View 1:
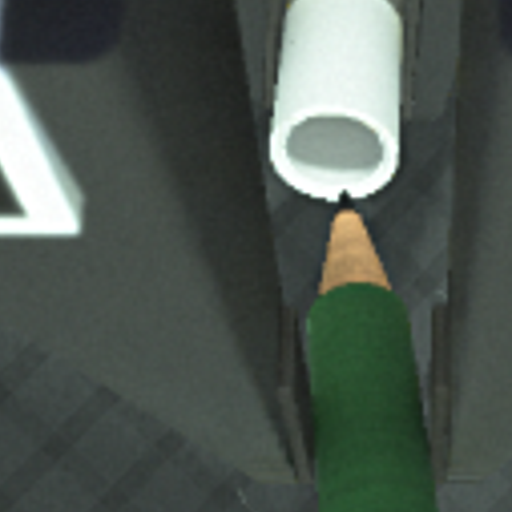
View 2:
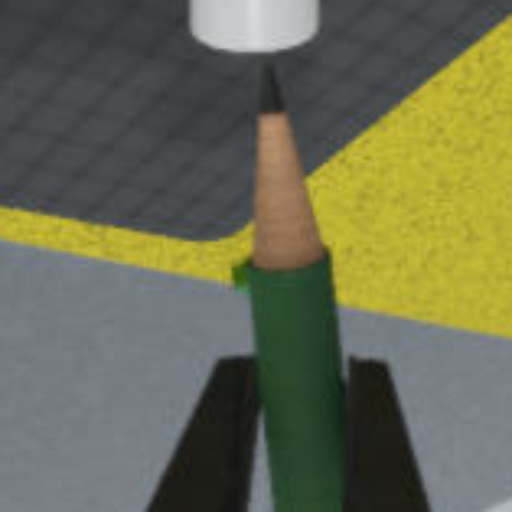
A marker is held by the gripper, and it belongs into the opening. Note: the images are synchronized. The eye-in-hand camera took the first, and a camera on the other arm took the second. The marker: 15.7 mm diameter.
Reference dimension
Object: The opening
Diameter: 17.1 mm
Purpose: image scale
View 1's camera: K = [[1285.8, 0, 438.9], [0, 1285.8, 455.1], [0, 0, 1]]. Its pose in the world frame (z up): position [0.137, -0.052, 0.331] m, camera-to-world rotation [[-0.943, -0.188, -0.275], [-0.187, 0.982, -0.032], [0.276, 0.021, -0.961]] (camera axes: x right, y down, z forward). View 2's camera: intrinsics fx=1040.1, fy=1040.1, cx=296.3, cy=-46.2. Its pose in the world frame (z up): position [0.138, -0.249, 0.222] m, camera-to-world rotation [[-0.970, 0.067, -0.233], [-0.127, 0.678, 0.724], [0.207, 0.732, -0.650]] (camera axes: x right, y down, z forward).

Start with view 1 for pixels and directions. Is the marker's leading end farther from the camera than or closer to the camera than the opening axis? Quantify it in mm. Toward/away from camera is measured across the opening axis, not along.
Farther, 1.1 mm
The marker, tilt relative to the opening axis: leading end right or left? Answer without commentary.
Left
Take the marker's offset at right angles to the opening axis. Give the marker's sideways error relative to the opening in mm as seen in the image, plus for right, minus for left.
+2.3 mm
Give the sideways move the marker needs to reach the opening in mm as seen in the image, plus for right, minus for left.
-2.3 mm
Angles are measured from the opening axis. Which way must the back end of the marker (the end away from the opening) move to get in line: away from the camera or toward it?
Away from the camera
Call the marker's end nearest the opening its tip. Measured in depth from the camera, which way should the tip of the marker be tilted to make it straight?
Toward the camera
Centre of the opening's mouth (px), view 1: x=333, y=156
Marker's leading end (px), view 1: x=344, y=193
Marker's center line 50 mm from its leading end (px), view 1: x=365, y=388
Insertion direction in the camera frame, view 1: [0.02, -0.85, 0.53]
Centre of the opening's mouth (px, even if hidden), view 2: x=254, y=28
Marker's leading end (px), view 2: x=267, y=64
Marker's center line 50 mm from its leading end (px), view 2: x=297, y=335
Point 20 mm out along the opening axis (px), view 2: x=255, y=132
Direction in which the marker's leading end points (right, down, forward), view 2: [-0.11, -0.99, -0.05]
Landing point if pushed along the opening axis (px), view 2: x=267, y=26
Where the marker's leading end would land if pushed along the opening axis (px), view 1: x=346, y=162
